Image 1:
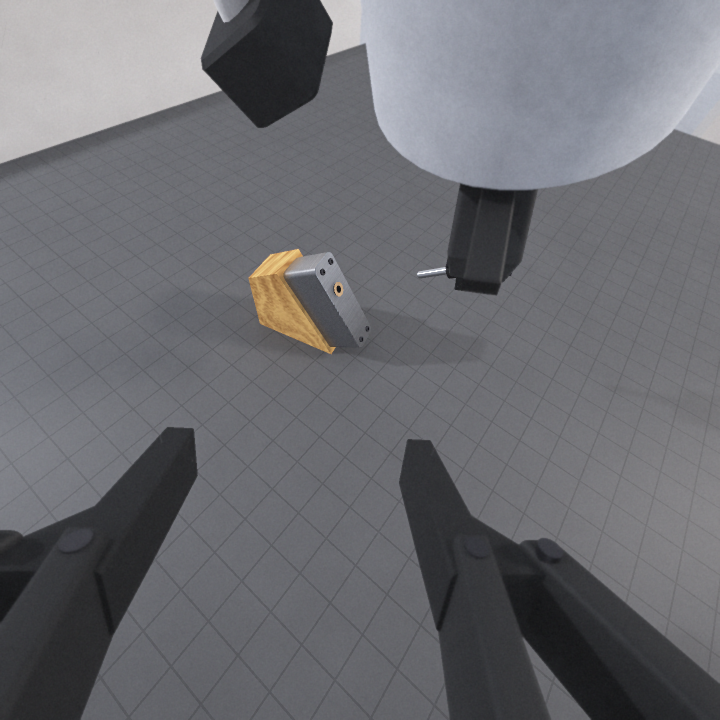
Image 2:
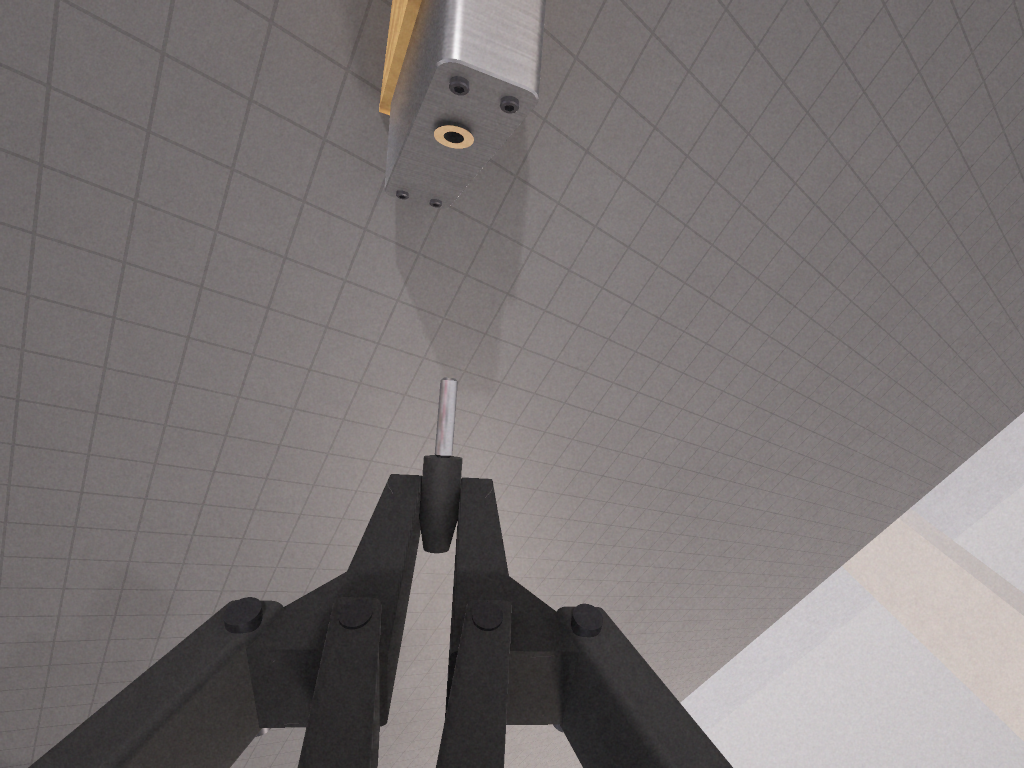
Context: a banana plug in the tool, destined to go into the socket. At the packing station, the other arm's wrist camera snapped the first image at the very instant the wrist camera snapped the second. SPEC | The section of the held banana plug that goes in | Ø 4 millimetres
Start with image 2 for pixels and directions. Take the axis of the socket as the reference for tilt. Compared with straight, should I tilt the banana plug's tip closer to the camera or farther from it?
Closer to the camera.

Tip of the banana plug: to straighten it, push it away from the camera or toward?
Toward

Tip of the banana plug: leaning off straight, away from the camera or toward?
Away

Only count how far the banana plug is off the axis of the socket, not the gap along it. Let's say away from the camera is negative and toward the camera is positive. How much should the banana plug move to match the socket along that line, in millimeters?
-1.6 mm

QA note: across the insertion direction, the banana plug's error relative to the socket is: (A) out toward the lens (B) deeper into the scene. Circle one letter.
A

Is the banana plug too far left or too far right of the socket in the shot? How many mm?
Right, 3.1 mm

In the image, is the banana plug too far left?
No
